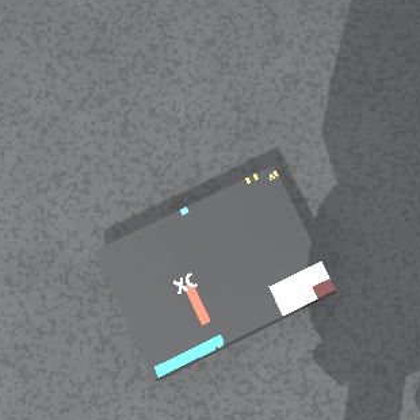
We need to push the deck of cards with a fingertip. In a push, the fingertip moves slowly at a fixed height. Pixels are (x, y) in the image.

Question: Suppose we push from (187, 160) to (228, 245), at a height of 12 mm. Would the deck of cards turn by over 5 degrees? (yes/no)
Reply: yes
